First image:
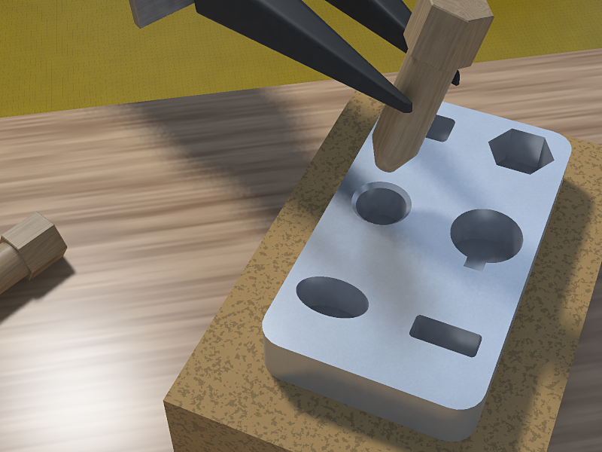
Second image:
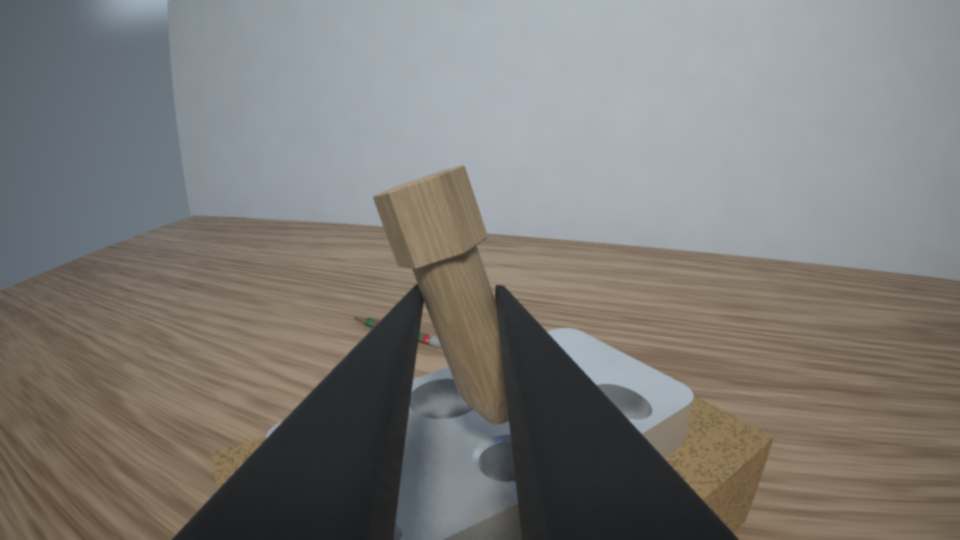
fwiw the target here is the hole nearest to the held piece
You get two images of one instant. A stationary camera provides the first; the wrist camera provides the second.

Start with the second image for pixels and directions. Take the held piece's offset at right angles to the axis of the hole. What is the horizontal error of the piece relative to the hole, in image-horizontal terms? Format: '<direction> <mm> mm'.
left 2.3 mm
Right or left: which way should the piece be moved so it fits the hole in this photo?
right
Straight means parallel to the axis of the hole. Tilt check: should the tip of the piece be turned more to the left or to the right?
left
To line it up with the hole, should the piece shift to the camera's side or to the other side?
the other side
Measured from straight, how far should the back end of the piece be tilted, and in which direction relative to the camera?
5°, toward the camera
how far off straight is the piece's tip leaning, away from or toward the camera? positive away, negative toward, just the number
-5°
